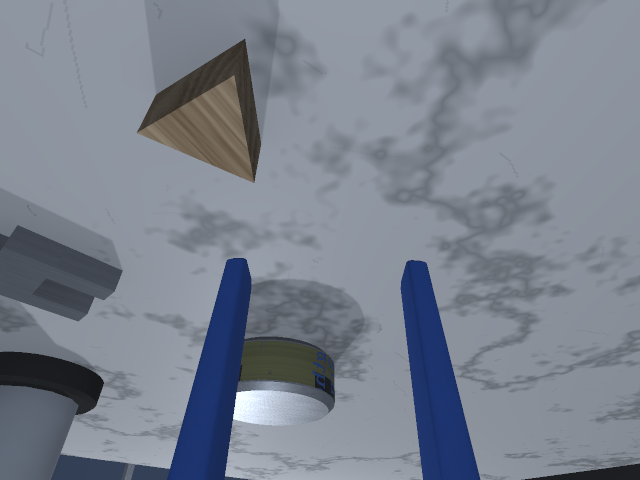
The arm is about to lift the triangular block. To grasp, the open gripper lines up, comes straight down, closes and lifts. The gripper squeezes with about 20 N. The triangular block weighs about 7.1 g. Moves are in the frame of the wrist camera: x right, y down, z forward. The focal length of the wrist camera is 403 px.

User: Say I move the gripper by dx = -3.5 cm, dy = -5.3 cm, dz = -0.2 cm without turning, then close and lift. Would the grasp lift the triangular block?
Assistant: Yes.

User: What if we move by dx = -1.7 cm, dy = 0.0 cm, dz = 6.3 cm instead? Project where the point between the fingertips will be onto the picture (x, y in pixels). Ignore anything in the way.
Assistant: (288, 261)

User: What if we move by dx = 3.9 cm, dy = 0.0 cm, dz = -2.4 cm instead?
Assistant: (477, 277)
